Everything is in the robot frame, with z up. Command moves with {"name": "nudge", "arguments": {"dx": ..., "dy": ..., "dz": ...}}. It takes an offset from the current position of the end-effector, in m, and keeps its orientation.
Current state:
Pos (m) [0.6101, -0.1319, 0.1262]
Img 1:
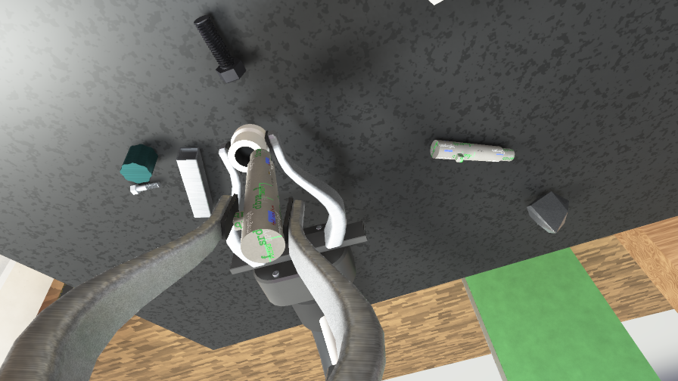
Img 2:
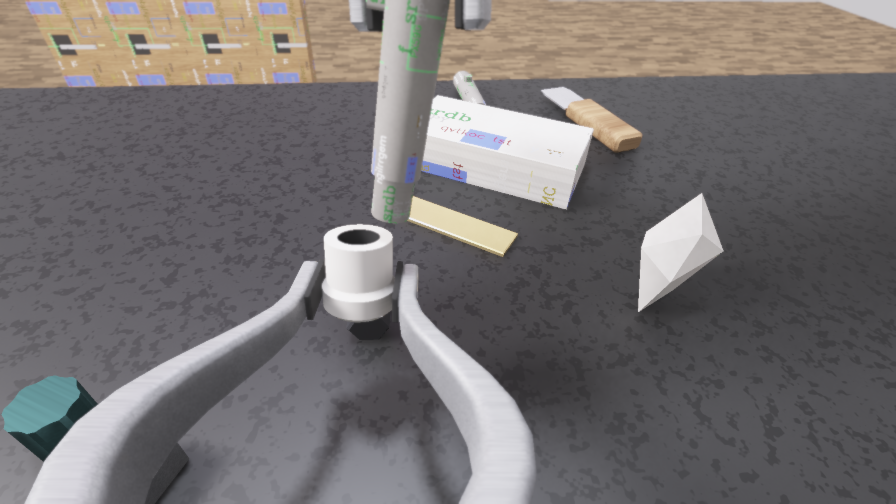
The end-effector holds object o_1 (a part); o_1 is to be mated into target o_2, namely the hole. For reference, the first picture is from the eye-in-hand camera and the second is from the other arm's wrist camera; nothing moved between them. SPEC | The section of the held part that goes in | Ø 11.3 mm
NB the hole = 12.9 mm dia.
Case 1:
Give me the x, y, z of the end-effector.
[0.6101, -0.1319, 0.1262]
